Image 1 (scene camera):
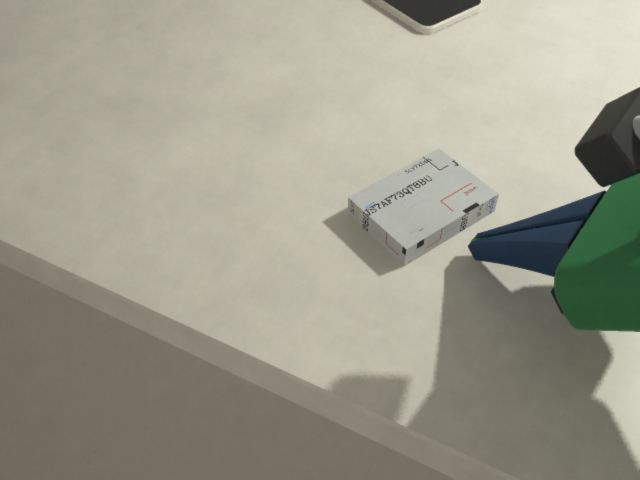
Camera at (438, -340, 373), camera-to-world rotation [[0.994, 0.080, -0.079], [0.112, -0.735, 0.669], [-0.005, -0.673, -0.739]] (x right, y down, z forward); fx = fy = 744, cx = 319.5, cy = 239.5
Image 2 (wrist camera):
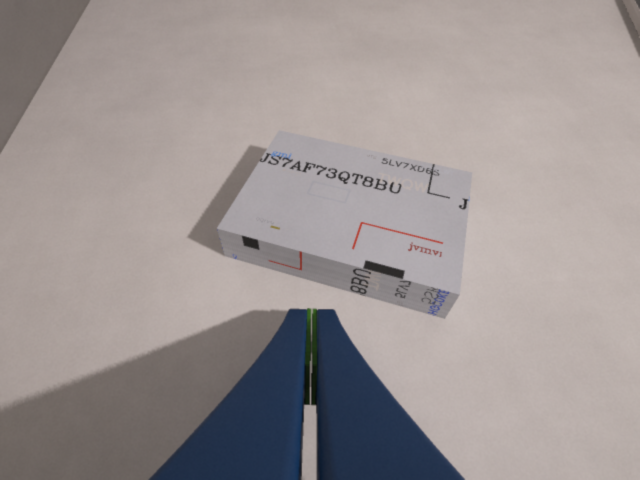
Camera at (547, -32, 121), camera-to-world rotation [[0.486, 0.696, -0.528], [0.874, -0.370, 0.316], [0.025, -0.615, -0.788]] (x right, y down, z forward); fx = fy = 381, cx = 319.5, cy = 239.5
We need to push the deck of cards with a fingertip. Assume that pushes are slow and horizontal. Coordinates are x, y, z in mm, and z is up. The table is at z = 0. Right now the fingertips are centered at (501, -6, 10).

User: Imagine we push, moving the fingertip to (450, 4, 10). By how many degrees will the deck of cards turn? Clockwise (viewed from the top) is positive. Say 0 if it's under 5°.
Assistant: 29
